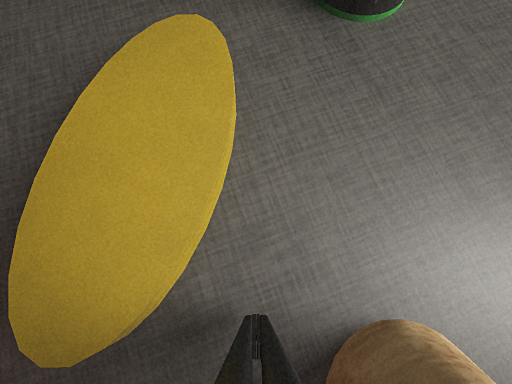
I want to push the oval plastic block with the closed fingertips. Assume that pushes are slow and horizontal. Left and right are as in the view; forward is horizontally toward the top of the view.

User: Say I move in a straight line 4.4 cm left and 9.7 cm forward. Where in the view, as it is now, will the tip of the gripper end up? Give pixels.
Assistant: [178, 131]

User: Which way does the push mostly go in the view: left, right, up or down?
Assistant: up

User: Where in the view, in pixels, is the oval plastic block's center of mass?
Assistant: [143, 162]

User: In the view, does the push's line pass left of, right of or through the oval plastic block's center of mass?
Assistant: Right of it

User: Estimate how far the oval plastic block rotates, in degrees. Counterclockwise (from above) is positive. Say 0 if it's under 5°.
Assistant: 16

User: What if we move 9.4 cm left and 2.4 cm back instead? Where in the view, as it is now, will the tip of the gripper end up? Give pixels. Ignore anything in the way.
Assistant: [39, 382]

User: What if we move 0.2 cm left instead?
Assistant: [251, 320]
